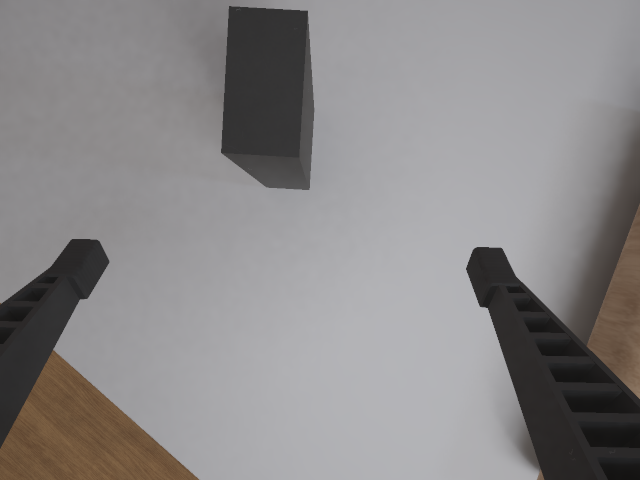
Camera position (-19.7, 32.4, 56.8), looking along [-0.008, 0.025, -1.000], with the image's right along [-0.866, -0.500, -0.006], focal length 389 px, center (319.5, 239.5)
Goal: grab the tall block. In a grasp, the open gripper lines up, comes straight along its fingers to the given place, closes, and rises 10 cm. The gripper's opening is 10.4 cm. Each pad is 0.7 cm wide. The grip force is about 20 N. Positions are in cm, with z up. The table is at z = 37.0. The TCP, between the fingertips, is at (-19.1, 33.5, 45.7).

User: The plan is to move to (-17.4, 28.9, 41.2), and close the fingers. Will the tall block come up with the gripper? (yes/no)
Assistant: yes

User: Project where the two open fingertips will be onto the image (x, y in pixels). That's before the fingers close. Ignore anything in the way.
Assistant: (186, 122) and (446, 127)

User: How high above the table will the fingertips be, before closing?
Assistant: 4.2 cm
